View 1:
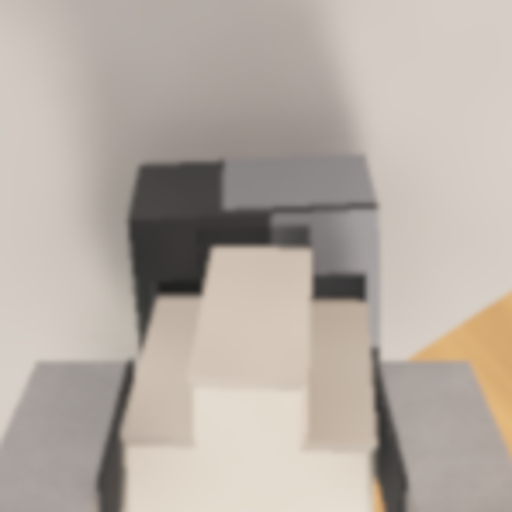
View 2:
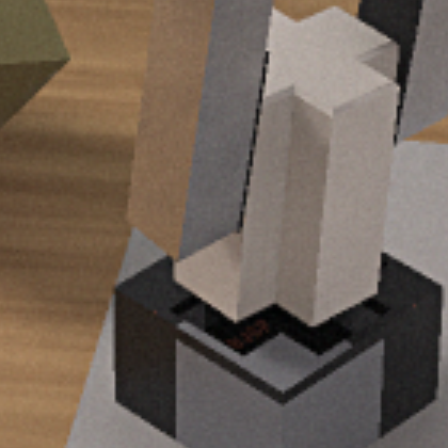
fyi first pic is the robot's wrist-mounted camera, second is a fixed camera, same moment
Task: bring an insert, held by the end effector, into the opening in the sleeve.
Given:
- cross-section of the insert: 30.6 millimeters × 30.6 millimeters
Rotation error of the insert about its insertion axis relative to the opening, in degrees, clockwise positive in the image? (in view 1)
+3

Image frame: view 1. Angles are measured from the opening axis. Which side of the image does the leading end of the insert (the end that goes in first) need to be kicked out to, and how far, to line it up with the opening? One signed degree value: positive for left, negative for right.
3°
